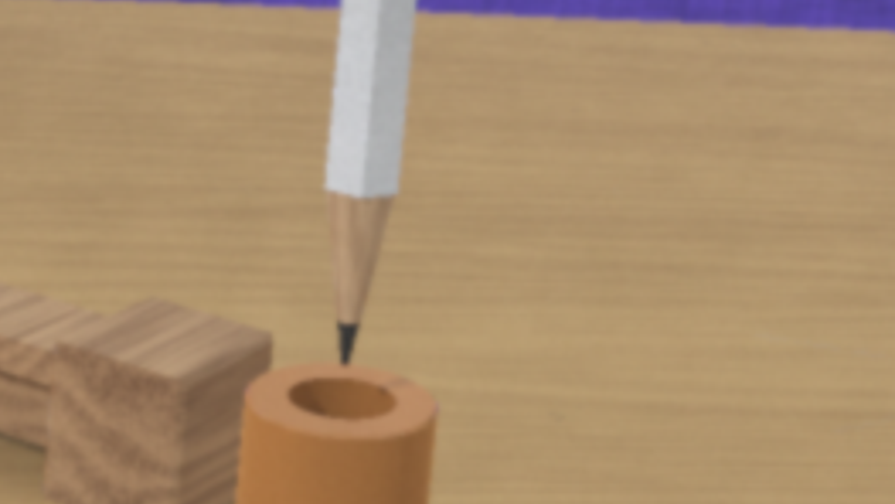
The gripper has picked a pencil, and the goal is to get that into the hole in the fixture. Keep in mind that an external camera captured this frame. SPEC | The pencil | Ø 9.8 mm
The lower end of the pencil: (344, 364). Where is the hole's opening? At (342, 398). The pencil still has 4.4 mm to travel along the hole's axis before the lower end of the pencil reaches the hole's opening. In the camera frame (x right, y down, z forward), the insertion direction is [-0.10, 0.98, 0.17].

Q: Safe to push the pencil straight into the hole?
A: Yes. It's lined up and straight, so slide it straight in.
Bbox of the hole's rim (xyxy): [287, 377, 396, 419]
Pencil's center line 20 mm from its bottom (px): (359, 203)
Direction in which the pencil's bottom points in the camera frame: [-0.10, 0.98, 0.16]
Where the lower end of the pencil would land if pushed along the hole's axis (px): (341, 399)
